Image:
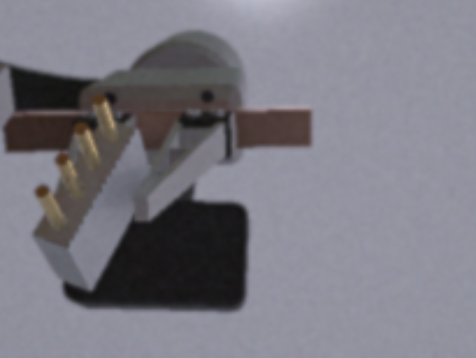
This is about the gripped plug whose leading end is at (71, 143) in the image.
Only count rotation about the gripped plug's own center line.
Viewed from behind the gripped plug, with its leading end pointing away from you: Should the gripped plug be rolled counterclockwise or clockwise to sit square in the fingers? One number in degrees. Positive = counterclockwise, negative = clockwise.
-23
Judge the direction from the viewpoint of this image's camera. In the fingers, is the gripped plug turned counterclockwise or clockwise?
clockwise
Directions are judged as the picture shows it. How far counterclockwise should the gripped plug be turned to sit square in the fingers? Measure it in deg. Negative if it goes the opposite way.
23
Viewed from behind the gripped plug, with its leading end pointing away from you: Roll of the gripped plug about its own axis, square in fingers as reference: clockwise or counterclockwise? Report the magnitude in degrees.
counterclockwise, 23°
